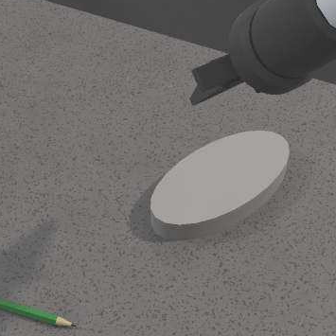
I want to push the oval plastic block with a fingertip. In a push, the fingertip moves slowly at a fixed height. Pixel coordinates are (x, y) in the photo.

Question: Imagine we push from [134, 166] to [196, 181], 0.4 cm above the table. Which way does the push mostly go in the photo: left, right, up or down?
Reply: right

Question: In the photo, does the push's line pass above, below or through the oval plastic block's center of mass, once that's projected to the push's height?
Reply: Through it

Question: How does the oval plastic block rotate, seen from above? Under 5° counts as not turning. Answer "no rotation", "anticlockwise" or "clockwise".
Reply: no rotation
